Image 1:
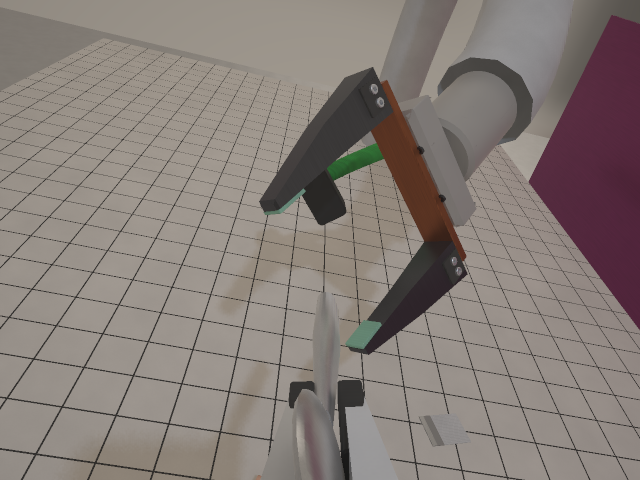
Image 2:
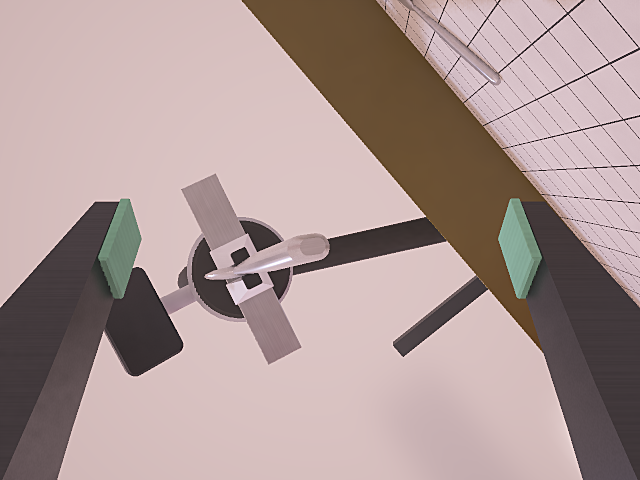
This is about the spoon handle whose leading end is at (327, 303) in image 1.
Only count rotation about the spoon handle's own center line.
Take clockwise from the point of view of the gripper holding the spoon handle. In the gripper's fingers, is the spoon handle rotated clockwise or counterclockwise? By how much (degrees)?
counterclockwise, 17.4 deg
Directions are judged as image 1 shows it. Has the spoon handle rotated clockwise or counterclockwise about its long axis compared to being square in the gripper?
counterclockwise
